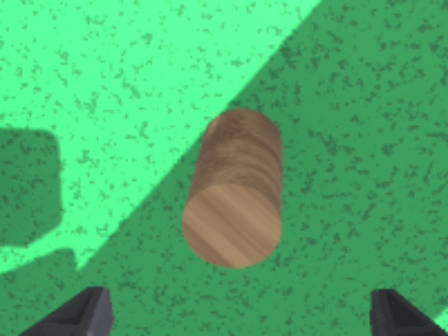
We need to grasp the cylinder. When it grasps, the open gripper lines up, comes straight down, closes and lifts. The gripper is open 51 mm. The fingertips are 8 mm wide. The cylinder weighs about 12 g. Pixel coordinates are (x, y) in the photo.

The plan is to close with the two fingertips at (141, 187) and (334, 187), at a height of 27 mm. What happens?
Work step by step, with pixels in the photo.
Way in: clear.
The fingers overlap it by 20 mm from their tips.
Width at the pads: 23 mm
Once gripped, the pads press on it head-on.
Weight: about 12 g
Center of mass: (237, 181), 0 mm horizontally from the middle of where it's gripped
The pads can hold that.
Answer: It's held firmly, and lifts cleanly.
